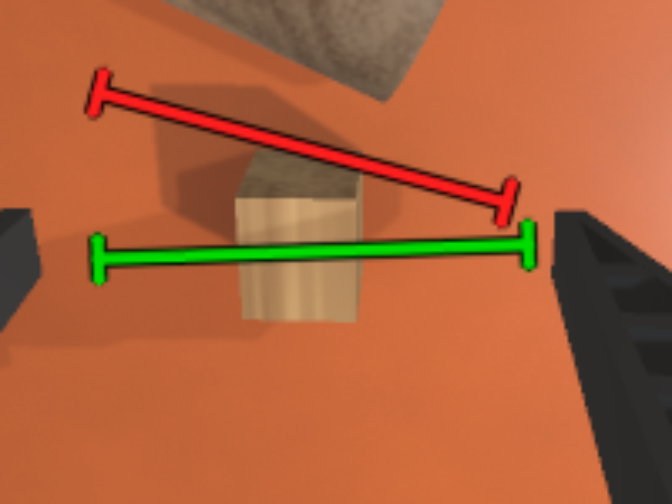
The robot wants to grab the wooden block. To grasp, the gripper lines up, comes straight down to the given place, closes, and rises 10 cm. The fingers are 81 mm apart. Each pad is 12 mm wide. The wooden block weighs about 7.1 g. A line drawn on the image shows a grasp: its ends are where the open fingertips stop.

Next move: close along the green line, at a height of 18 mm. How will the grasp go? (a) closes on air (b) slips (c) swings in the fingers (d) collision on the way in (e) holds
e
